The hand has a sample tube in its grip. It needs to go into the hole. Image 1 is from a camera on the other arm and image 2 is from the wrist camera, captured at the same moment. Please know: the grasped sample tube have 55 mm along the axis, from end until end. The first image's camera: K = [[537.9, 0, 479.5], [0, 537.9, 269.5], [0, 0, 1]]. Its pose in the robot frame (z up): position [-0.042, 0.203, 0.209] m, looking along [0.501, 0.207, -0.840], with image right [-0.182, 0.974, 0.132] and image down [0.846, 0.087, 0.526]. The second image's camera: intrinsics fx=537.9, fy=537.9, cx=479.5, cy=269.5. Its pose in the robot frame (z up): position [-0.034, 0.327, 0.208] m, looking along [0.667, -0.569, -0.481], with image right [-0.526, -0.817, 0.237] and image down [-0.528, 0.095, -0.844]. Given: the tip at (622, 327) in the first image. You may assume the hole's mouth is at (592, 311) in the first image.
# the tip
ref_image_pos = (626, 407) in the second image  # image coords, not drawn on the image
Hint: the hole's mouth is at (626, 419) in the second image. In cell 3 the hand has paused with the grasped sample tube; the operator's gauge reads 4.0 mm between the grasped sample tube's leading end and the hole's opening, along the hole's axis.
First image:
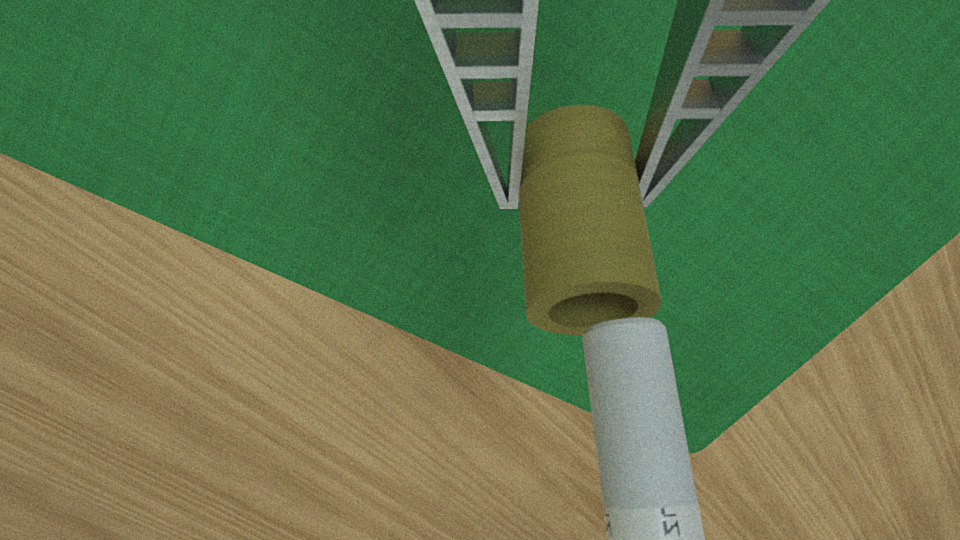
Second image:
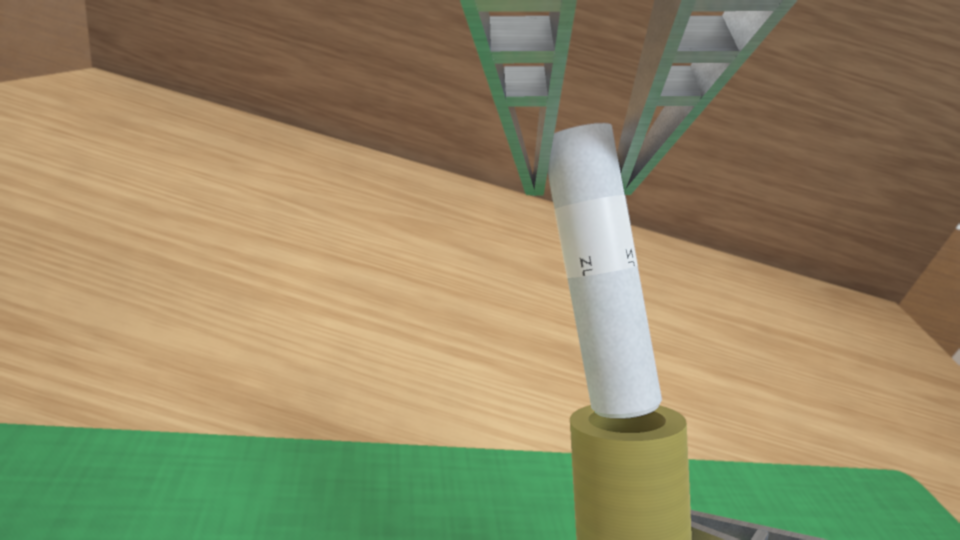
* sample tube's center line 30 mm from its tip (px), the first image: (652, 524)
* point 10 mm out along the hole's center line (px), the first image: (599, 366)
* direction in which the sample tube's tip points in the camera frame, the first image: [-0.06, -0.94, 0.35]
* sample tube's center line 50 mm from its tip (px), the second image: (580, 157)
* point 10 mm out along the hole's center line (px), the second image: (624, 371)
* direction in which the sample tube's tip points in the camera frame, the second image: [0.18, 0.98, 0.01]
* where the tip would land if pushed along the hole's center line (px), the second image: (627, 427)
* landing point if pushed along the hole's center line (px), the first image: (619, 305)
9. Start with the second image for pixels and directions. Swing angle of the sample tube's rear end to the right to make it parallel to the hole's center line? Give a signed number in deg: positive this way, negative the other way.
7
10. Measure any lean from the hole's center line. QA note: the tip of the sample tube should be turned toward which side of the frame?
Left
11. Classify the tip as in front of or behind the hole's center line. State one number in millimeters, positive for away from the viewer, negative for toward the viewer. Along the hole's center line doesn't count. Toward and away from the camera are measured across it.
-4.8
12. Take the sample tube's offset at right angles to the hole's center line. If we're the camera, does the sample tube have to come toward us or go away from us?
away from us
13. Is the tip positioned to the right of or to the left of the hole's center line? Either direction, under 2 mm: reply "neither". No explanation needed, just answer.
neither
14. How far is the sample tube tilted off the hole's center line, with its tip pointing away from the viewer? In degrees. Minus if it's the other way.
-1
